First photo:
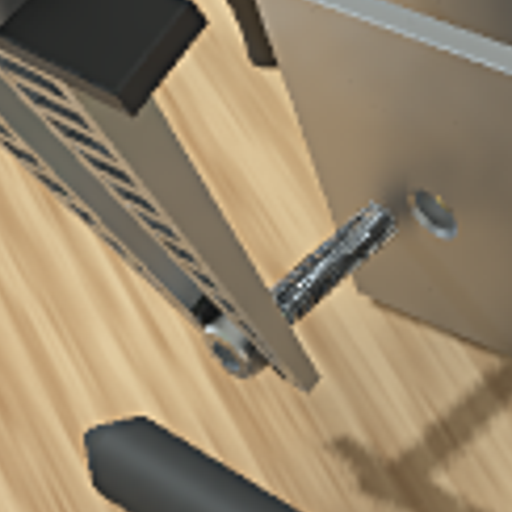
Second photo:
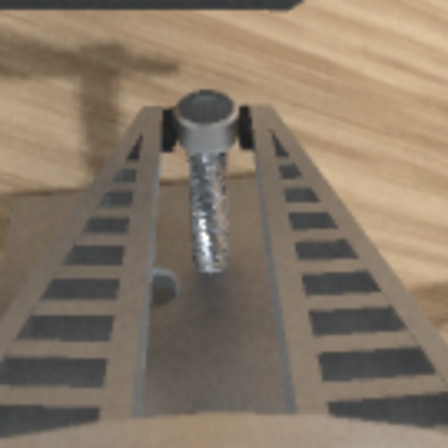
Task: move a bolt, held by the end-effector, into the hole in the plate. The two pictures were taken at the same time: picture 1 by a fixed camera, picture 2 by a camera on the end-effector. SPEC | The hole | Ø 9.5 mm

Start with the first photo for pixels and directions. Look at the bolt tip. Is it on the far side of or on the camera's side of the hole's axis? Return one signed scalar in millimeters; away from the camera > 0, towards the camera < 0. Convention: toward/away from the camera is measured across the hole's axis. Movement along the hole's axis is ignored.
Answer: 12

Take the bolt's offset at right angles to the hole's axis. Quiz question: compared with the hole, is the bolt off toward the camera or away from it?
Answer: Away from it

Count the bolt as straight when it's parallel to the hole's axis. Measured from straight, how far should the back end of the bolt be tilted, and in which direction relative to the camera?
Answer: 2°, toward the camera

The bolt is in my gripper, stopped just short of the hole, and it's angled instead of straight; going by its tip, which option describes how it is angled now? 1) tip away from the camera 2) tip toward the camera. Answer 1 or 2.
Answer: 2

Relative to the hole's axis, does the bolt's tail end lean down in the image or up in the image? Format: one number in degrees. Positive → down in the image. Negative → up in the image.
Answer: -3

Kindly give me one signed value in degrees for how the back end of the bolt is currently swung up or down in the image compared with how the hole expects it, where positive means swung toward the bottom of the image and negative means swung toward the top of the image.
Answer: -3°
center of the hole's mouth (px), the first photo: (432, 214)
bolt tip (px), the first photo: (383, 218)
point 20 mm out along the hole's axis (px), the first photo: (366, 279)
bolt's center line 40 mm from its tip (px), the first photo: (238, 345)
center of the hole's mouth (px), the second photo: (154, 287)
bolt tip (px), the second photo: (210, 260)
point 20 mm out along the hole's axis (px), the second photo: (143, 223)
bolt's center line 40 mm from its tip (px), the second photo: (206, 120)
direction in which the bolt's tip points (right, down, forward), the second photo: [0.02, 0.86, 0.52]
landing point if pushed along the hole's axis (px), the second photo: (210, 265)
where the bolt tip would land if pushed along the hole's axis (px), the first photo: (387, 214)
